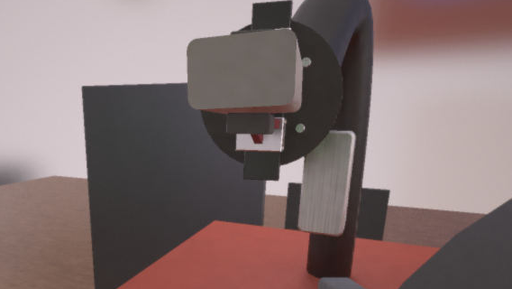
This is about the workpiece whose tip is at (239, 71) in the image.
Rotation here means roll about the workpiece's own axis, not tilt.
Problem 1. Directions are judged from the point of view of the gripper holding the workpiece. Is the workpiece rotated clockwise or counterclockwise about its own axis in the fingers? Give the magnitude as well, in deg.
Clockwise, 3°

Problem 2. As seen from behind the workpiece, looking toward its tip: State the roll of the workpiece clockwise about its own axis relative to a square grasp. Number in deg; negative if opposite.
3

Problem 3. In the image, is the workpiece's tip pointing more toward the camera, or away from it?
Toward

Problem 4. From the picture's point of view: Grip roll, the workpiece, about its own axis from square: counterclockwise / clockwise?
Counterclockwise
